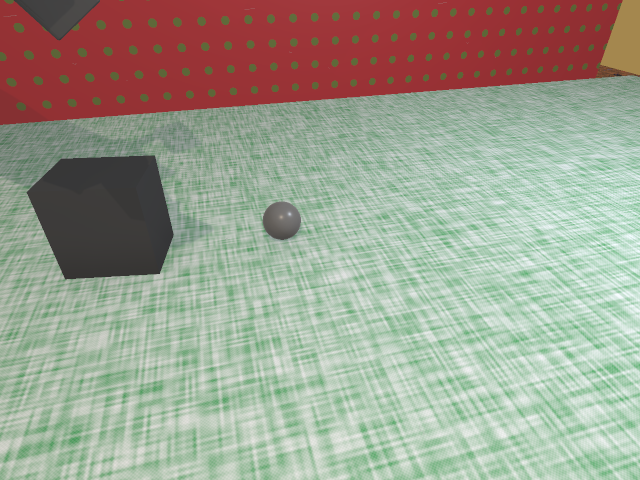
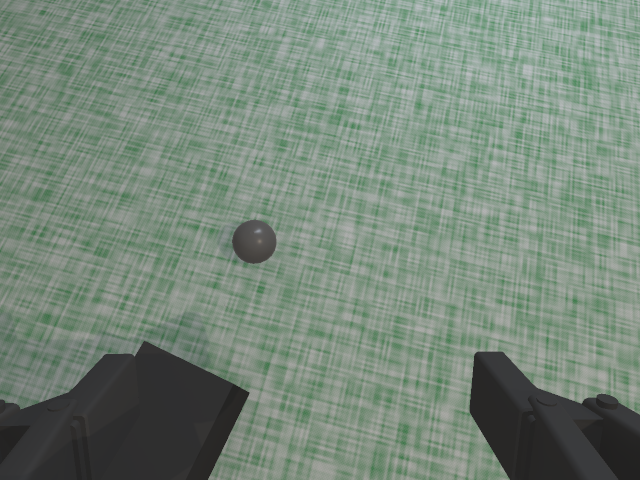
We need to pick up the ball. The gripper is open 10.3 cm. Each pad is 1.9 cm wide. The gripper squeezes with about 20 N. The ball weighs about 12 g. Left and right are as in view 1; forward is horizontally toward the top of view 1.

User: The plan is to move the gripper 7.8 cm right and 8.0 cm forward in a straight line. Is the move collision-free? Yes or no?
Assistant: Yes
